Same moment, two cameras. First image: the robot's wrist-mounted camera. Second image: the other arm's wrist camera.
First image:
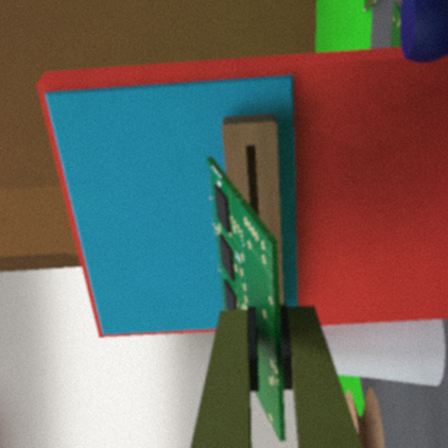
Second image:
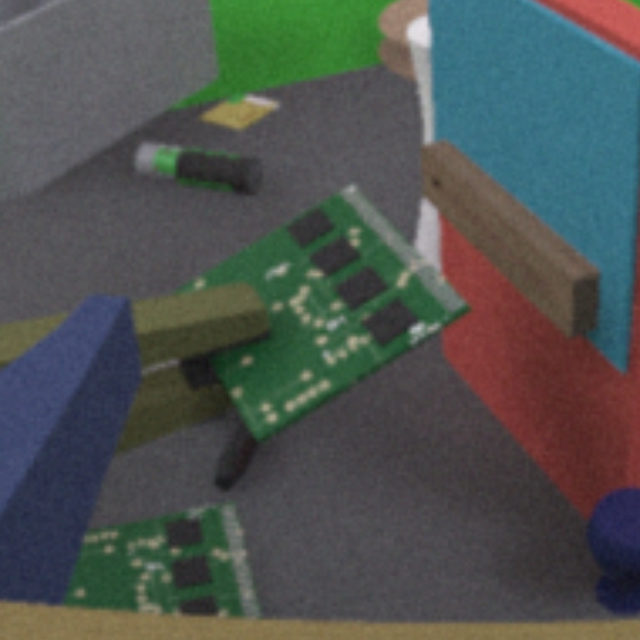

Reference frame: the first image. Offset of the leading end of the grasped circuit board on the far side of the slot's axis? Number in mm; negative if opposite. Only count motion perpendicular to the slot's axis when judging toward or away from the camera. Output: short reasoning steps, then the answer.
The first image: leading end at [218, 252], slot at [255, 232]
The second image: leading end at [407, 241], slot at [489, 234]
Let g be the gap along the axis, d the offset away from the first image's camera, and s the offset to the right in the first image
s ≈ -11.2 mm
In the first image it looks 5.2 mm out along the axis: 0.47 g + 0.88 d + 0.05 s = 5.2
In the second image it looks 17.7 mm out along the axis: 0.91 g + 0.31 d + 0.27 s = 17.7
Solving: g = 25.1 mm, d = -6.9 mm
Answer: -6.9
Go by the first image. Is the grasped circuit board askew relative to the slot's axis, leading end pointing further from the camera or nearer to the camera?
further
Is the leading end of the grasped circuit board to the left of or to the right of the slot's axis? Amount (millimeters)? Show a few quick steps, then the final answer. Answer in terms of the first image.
Leading end at [218, 252], slot at [255, 232]
Gap along the axis ≈ 25.1 mm
Pushed straight in, it lands at [220, 212]
Its miss has a component of 35.0 px to the left
Scale that way ≈ 3.14 px/mm
Offset = 35.0 / 3.14 = 11.1 mm
Answer: left, 11.1 mm
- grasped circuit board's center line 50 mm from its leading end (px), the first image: [279, 352]
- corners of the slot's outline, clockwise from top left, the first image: [245, 145], [255, 144], [264, 307], [256, 307]
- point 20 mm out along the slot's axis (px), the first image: [257, 265]
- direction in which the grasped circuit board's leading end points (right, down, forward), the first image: [-0.30, -0.55, 0.78]
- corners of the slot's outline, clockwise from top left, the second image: [433, 176], [556, 290], [555, 301], [433, 186]
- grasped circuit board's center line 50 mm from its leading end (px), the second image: [211, 362]
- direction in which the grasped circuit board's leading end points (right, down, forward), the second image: [0.84, -0.51, 0.18]
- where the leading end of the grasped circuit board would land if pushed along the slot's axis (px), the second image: [506, 211]
